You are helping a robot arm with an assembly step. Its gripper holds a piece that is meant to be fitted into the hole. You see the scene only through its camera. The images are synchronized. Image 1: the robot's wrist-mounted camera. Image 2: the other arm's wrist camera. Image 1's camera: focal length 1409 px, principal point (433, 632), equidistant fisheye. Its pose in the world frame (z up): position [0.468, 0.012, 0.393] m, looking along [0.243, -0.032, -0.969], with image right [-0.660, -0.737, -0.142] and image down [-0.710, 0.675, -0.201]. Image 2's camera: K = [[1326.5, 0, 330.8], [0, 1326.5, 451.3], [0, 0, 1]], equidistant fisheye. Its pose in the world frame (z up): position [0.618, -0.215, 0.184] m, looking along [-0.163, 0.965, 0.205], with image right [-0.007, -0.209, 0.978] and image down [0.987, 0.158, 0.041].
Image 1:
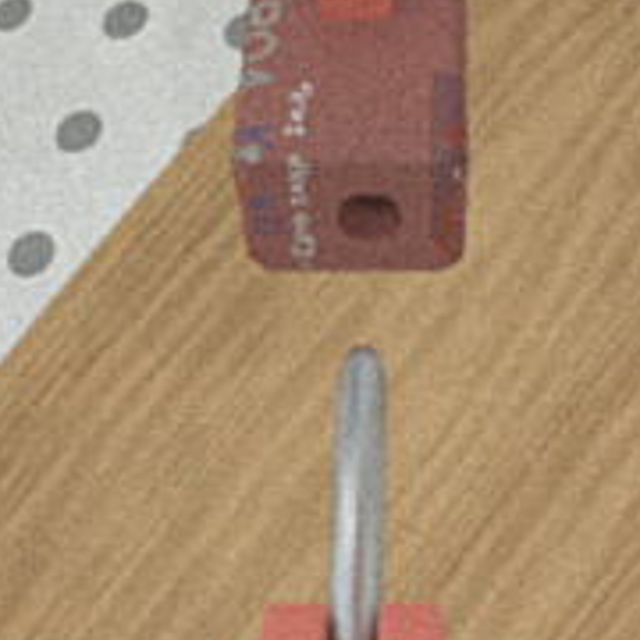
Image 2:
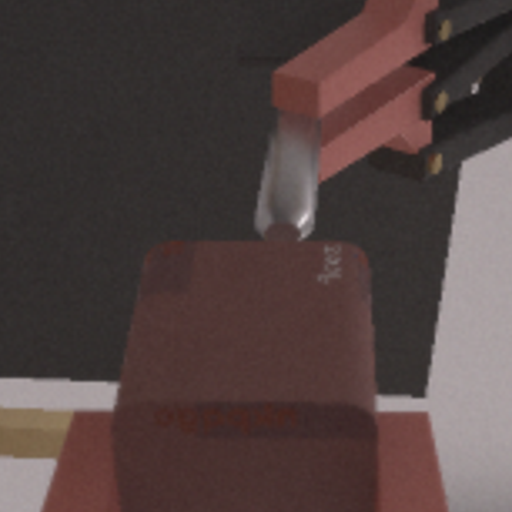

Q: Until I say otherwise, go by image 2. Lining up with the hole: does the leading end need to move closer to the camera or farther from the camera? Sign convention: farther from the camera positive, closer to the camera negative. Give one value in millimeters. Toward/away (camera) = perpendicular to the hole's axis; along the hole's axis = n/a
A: 0
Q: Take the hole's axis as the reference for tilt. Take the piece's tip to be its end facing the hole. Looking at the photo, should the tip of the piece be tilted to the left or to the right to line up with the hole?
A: To the right.
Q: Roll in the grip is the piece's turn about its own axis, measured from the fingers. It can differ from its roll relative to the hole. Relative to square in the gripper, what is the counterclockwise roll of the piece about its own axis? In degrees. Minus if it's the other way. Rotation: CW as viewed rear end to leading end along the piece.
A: 0
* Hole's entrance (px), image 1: (369, 217)
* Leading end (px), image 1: (363, 356)
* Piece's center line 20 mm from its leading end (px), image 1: (358, 485)
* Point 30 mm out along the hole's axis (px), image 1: (364, 394)
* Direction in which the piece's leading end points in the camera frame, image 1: [0.01, -0.93, 0.36]
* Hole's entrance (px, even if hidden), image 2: (262, 318)
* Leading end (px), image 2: (282, 234)
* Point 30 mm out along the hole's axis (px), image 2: (268, 219)
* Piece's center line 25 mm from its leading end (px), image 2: (291, 165)
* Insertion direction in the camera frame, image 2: [0.01, 0.63, -0.78]
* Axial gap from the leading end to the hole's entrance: 25 mm
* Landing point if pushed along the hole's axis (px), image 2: (278, 319)
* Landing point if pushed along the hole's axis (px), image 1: (367, 207)
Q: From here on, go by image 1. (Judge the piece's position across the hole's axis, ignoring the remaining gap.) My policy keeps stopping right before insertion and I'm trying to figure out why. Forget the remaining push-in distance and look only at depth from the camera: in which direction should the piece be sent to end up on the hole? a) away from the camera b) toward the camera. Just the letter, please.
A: a
